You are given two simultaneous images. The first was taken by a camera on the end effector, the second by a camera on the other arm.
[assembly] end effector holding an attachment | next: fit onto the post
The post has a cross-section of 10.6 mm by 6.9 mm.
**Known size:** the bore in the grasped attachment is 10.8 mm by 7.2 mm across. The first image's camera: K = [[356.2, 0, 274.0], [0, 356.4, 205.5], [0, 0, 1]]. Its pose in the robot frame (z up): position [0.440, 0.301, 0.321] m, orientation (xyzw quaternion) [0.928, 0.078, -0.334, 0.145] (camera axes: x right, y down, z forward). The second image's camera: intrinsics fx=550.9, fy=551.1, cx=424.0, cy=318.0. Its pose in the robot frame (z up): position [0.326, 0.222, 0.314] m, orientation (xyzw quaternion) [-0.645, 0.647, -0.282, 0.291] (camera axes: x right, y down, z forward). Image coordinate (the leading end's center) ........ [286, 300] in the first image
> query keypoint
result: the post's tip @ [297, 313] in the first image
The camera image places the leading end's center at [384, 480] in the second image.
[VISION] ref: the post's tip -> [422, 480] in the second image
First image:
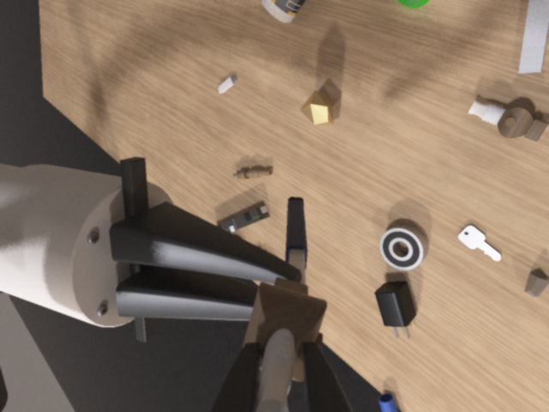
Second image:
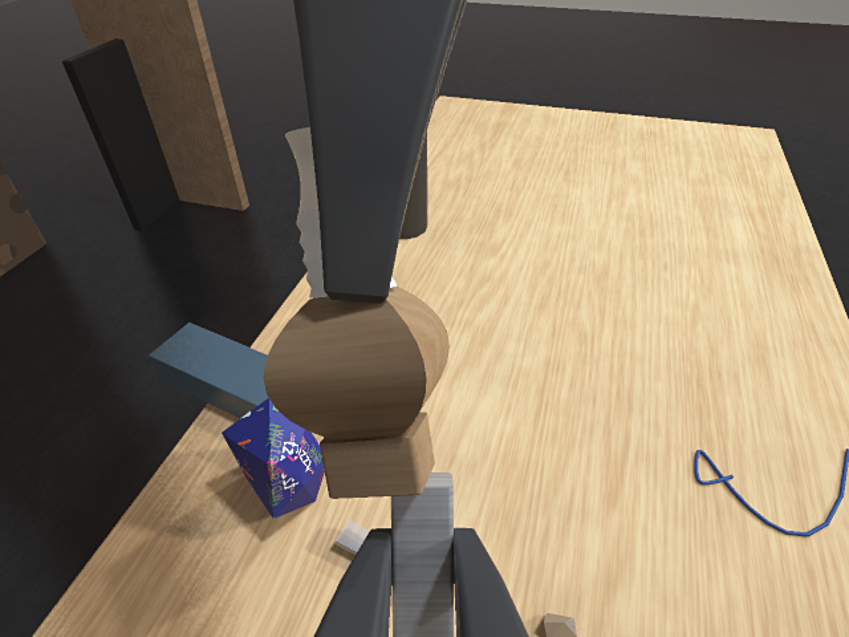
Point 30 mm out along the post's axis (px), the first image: [298, 377]
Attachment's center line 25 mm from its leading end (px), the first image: [281, 339]
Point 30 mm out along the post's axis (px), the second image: [420, 306]
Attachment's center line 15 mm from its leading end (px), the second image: [369, 393]
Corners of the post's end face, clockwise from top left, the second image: [392, 472], [452, 472], [453, 487], [390, 488]
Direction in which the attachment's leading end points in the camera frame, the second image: [0.15, 0.98, 0.14]
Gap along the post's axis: 1.5 mm
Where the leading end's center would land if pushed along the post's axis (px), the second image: [384, 489]
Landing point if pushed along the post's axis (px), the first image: [286, 298]
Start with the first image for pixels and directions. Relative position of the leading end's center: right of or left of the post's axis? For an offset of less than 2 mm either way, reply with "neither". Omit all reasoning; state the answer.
Left
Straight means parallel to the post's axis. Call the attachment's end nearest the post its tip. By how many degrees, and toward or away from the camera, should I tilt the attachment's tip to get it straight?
8 degrees, toward the camera.
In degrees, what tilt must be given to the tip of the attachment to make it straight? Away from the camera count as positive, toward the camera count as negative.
-8°
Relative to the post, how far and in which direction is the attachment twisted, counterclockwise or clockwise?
It's twisted 11° clockwise.
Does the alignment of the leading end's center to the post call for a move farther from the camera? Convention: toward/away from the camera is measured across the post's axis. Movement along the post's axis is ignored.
Yes
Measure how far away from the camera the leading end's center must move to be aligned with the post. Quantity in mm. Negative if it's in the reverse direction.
6.4
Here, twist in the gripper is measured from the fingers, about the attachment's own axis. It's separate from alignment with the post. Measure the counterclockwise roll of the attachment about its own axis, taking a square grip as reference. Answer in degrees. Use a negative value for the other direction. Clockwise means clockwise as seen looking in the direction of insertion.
-16
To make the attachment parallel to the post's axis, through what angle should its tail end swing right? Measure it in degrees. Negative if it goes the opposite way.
3
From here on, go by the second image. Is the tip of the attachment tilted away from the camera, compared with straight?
Yes
